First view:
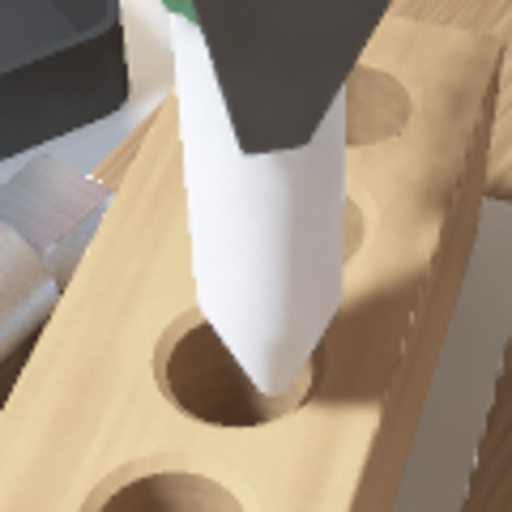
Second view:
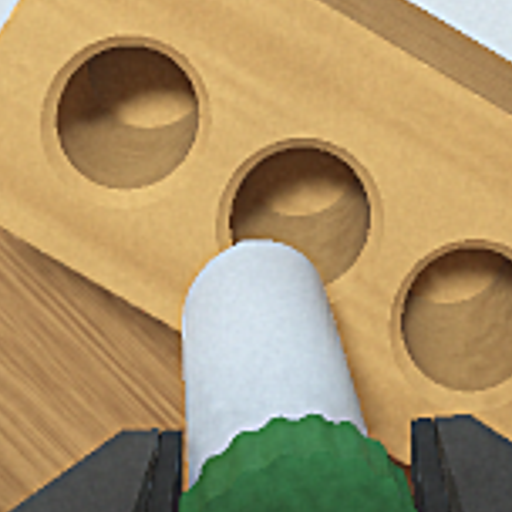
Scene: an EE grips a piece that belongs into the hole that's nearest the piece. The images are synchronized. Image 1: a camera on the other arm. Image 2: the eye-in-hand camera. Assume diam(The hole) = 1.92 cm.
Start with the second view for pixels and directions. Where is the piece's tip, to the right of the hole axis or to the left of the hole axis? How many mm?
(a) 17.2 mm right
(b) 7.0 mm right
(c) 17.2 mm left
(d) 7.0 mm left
d

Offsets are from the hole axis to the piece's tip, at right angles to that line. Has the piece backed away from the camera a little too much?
Yes
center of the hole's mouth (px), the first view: [239, 360]
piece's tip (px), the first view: [274, 383]
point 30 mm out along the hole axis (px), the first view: [231, 188]
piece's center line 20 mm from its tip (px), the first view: [269, 259]
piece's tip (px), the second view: [246, 257]
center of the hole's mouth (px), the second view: [300, 223]
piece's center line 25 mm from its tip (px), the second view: [262, 357]
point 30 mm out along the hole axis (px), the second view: [301, 337]
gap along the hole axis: 2.8 mm
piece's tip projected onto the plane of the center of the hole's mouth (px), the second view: [247, 248]
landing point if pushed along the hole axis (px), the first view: [274, 397]

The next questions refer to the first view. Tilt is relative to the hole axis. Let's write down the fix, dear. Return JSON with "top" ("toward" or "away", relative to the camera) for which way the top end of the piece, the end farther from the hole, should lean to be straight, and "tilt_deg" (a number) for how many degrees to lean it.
{"top": "toward", "tilt_deg": 6}

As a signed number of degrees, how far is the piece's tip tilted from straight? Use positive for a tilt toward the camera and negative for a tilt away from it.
+6°

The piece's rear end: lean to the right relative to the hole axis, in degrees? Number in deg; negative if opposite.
-1
